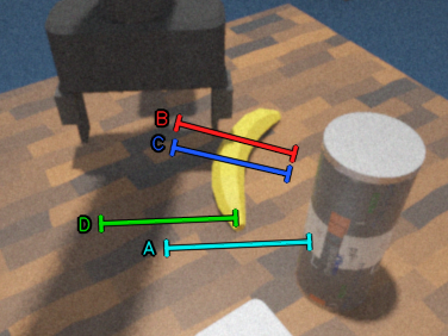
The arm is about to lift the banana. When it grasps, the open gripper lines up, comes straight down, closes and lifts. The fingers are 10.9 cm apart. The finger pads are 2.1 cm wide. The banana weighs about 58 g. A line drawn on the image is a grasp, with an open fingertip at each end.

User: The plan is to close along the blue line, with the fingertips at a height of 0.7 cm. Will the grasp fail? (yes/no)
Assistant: no
